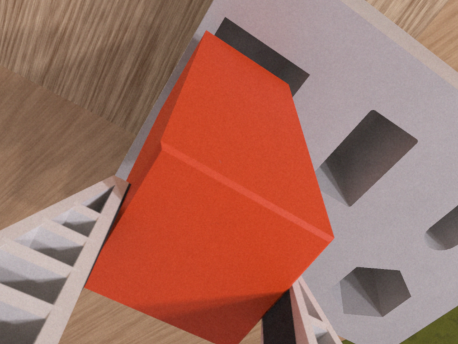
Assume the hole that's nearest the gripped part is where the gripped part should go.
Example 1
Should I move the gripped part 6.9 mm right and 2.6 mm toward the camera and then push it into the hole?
No. Swing the gripped part's back end 2.7 degrees left and 7.9 degrees away from the camera, pivoting on its tip. Then make that move, and slide it straight in.
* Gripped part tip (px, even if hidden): (223, 97)
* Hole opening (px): (241, 86)
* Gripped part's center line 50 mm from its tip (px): (217, 143)
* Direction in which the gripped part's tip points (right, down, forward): [-0.02, -0.50, 0.87]
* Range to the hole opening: 20.6 cm
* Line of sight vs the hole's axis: 24.0 degrees
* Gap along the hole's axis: 10.1 mm
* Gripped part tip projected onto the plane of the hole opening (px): (225, 88)
